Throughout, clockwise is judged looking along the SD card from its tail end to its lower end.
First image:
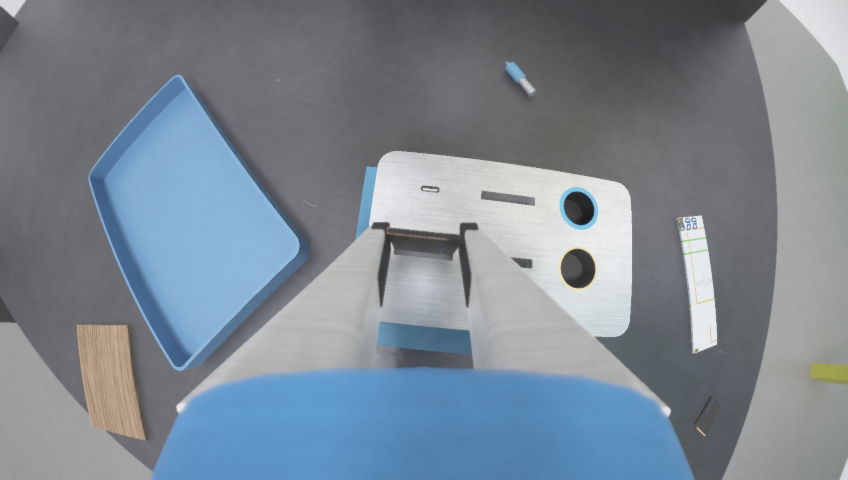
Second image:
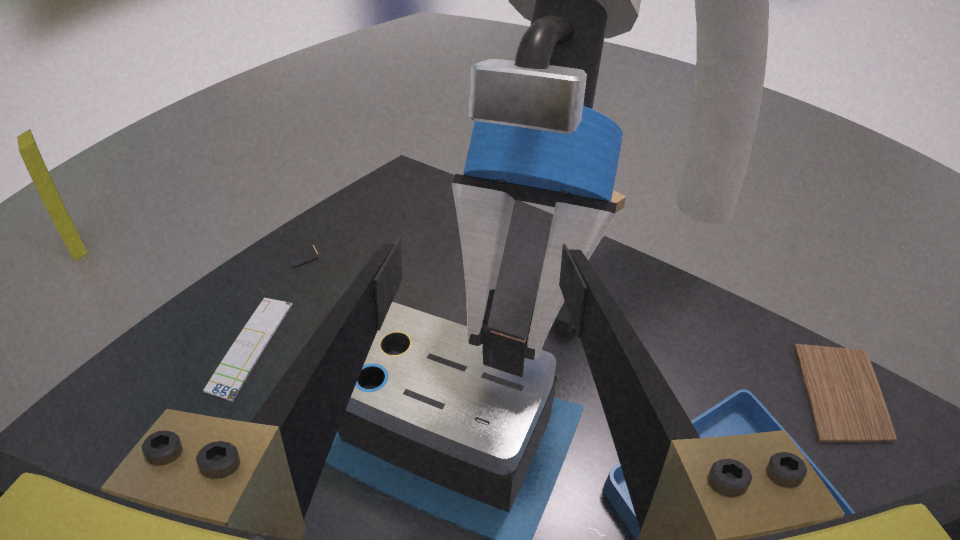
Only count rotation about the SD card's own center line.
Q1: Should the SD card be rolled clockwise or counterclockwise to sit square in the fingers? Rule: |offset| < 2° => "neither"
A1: counterclockwise
